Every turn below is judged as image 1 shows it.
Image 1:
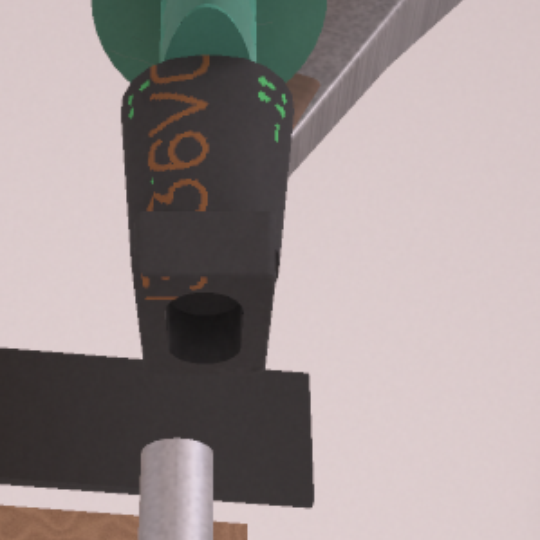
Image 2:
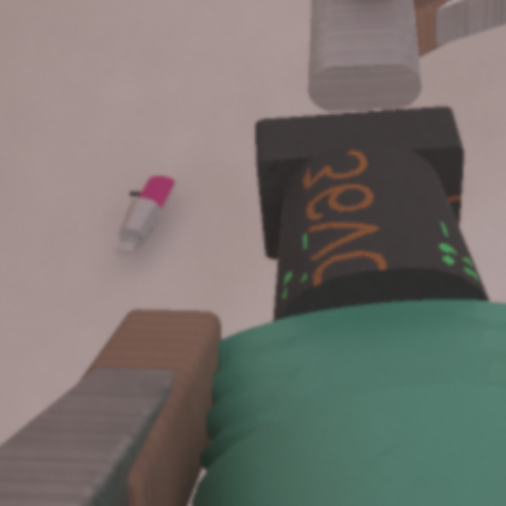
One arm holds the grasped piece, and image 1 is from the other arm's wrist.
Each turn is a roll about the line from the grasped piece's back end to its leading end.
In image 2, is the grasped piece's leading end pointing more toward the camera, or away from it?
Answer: away

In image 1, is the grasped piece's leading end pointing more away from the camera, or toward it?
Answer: toward
